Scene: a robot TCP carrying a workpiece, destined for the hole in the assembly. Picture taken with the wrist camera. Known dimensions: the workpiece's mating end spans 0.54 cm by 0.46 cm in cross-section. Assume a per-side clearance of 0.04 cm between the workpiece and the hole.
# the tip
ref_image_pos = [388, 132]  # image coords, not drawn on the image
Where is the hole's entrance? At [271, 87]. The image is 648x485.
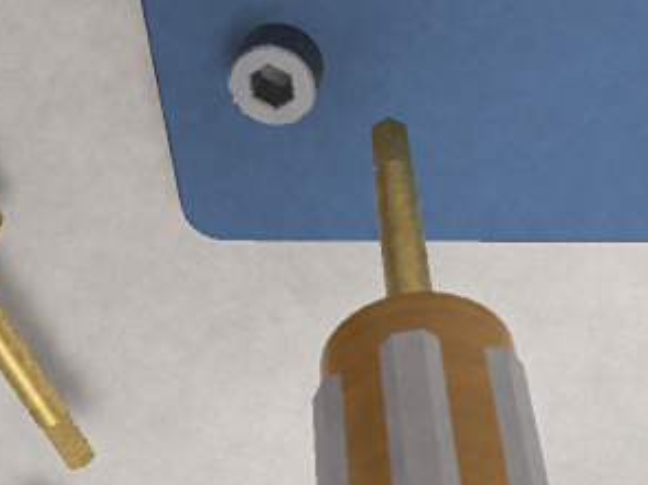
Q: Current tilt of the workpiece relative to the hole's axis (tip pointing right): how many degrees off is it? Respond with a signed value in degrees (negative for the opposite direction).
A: -12

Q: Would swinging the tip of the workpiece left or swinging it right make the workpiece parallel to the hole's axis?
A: right

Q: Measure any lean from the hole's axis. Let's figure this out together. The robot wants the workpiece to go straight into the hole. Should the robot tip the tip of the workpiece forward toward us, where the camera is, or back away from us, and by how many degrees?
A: Back away from us, 2 degrees.

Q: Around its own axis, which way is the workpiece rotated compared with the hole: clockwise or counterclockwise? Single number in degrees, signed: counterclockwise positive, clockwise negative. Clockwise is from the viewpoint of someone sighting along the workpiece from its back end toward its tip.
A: -2
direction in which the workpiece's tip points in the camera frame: [-0.12, -0.69, 0.72]
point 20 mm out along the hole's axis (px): [242, 161]
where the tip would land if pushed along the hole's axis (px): [394, 108]
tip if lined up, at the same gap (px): [261, 111]
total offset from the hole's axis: 16.8 mm
